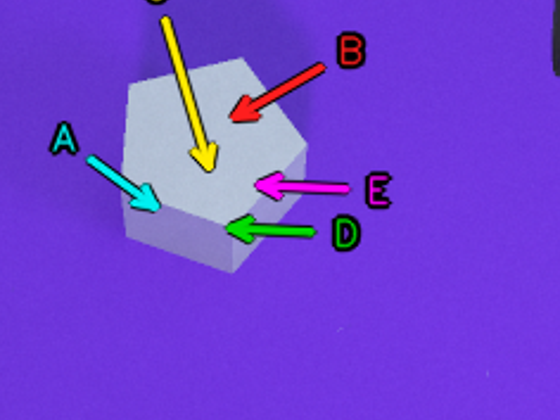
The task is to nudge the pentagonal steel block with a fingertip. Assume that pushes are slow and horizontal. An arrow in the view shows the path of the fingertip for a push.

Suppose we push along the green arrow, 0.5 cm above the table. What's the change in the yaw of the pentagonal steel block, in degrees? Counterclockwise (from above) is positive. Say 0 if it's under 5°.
-27
